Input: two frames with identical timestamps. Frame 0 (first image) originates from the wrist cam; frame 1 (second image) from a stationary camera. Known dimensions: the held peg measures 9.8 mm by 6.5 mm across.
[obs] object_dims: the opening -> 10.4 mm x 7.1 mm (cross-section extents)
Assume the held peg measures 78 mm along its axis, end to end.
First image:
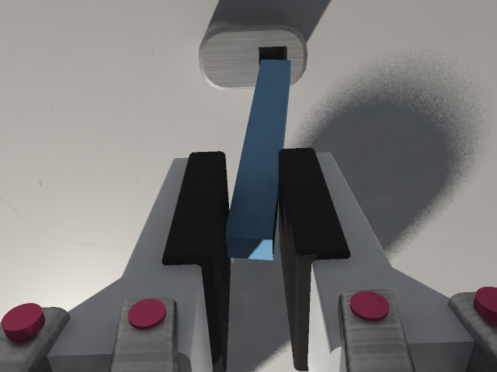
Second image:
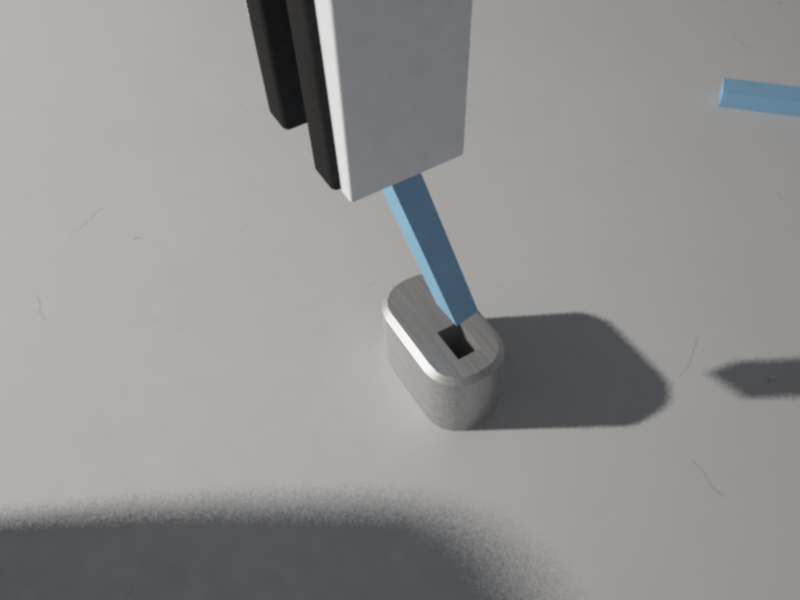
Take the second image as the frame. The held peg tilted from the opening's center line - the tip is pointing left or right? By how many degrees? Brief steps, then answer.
Tip at (456, 307)
30 mm back along its center line: (421, 227)
If it were straight, that would be at (458, 222)
The difference has a component of 37.3 px left
At about 4.55 px/mm, that's 37.3 / 4.55 = 8.2 mm
Its tail end leans asin(8.2 / 30) = 16° that way, so its tip points right
Answer: 16° right
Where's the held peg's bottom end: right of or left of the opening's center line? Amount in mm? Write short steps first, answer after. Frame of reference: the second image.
Tip at (456, 307), opening at (458, 340)
Gap along the axis ≈ 14.8 mm
Pushed straight in, it lands at (456, 341)
Its miss has a component of 2.6 px left
Scale that way ≈ 3.78 px/mm
Offset = 2.6 / 3.78 = 0.7 mm
Answer: 0.7 mm left
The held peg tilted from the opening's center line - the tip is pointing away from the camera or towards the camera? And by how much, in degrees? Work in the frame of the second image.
1° away
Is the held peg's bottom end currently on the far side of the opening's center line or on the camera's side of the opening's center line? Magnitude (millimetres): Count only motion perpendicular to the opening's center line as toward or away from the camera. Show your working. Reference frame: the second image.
The second image: tip at (456, 307), opening at (458, 340)
The first image: tip at (275, 68), opening at (273, 56)
Let g be the gap along the axis, d the offset away from the second image's camera, and s the offset to the right in the second image
s ≈ -0.7 mm
In the second image it looks 8.3 mm out along the axis: 0.59 g + 0.81 d = 8.3
In the first image it looks 4.1 mm out along the axis: 0.22 g - 0.73 d - 0.64 s = 4.1
Solving: g = 14.8 mm, d = -0.5 mm
Answer: 0.5 mm to the camera's side
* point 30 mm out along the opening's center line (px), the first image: (279, 78)
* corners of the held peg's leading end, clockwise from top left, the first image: (261, 59), (290, 59), (290, 77), (261, 77)
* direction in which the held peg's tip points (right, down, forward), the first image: [0.12, -0.68, 0.73]
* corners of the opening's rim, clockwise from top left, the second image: (437, 332), (459, 321), (480, 347), (458, 359)
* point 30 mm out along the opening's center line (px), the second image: (460, 265)
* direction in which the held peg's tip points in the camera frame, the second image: [0.32, 0.59, 0.74]
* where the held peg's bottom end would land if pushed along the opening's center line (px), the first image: (273, 59)
